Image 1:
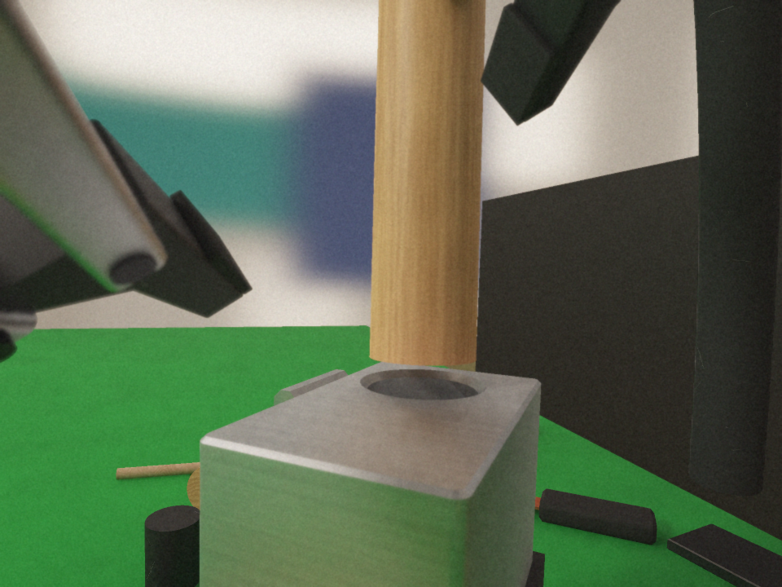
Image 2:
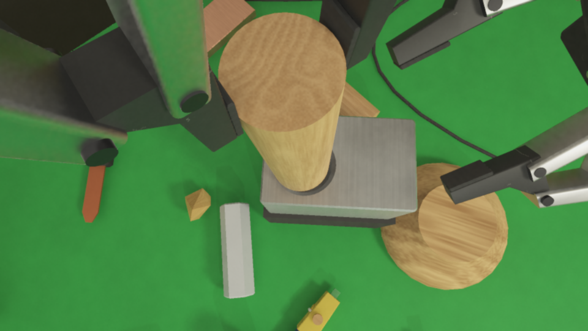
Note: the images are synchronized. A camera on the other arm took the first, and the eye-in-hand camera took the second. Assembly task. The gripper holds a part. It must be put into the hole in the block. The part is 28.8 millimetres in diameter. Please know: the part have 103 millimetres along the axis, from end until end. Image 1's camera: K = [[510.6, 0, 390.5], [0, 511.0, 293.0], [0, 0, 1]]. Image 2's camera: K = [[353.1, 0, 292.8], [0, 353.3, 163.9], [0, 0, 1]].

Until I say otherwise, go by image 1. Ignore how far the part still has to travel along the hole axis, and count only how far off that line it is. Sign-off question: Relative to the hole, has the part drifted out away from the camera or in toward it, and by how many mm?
Out away from the camera, 2.2 mm

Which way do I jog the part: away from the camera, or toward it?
toward

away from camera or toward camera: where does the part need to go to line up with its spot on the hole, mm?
toward camera, 2.2 mm

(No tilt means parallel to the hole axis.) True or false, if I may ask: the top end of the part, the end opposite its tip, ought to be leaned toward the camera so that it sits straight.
True

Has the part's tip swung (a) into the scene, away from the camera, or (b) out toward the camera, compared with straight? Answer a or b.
b
